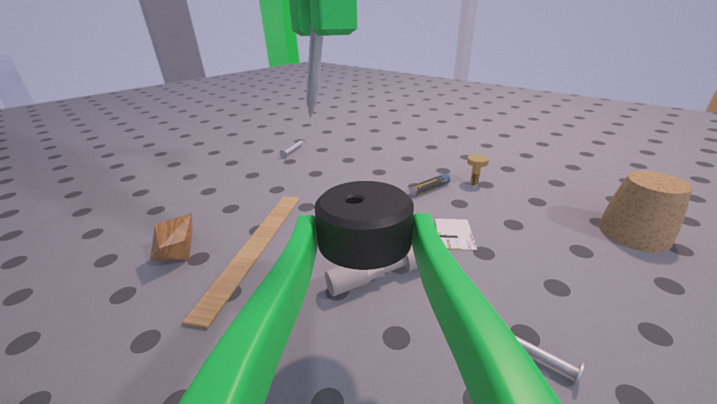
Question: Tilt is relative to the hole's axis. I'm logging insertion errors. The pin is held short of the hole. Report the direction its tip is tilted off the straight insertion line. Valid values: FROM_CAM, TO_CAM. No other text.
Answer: FROM_CAM
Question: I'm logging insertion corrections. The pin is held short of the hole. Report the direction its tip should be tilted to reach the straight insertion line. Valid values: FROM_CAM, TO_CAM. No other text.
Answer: TO_CAM
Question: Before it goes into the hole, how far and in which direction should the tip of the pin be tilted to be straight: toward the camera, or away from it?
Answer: 13.2° toward the camera
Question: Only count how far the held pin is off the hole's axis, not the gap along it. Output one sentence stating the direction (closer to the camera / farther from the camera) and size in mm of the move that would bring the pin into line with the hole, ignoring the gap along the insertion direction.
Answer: Move it 28 mm closer to the camera.
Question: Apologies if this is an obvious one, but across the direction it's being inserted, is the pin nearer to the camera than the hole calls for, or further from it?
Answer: further
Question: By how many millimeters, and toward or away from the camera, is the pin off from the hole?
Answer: 28 mm away from the camera.
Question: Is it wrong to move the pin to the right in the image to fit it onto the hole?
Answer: No
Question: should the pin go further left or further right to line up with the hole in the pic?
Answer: further right
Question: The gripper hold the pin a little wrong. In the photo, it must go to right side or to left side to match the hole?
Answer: Right side
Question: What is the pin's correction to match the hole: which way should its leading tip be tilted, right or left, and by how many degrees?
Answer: Right, 9.4 degrees
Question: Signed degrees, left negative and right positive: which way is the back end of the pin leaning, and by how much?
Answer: +9.4°
